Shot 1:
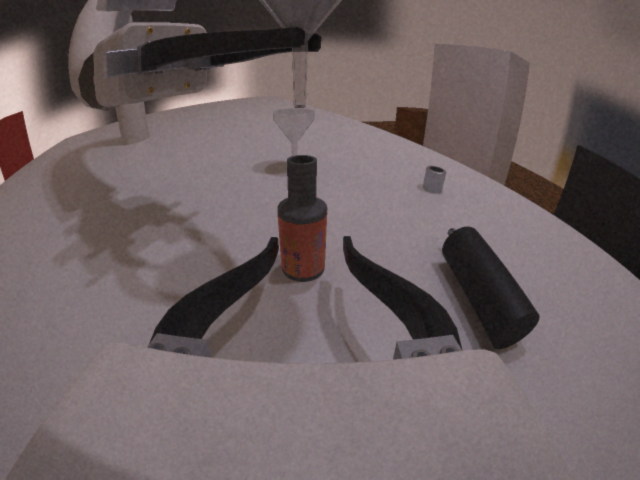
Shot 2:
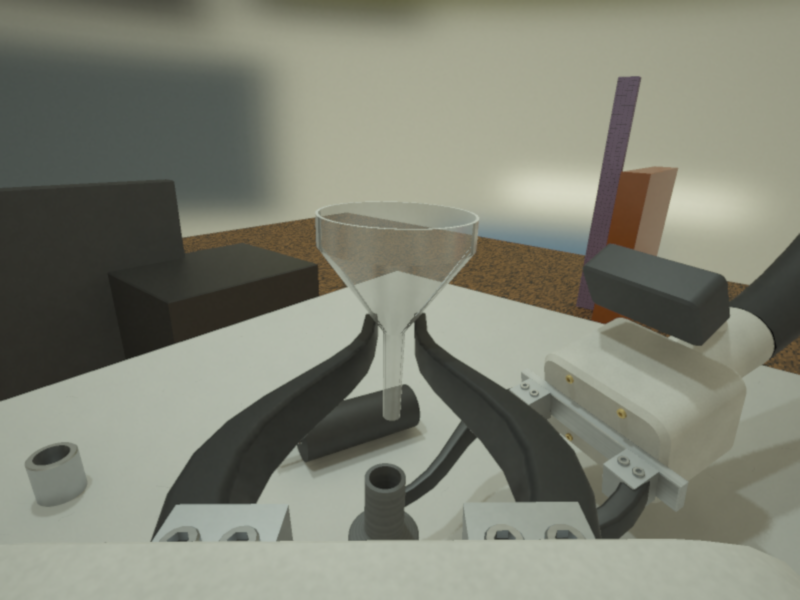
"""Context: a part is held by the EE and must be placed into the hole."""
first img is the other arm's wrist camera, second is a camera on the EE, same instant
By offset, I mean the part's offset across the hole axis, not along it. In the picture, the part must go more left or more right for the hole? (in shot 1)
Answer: More right

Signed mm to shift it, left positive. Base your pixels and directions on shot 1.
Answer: -1 mm

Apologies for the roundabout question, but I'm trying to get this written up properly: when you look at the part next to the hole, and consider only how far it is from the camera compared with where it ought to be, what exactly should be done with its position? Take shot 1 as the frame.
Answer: Move it farther from the camera
